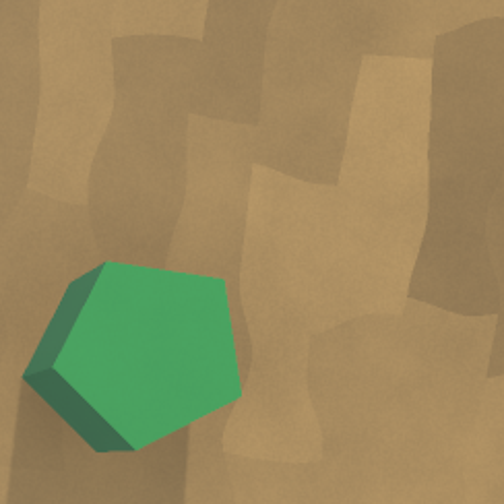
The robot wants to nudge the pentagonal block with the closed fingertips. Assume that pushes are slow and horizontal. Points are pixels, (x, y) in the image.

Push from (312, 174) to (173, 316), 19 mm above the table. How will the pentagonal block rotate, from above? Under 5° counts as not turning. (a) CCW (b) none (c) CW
b
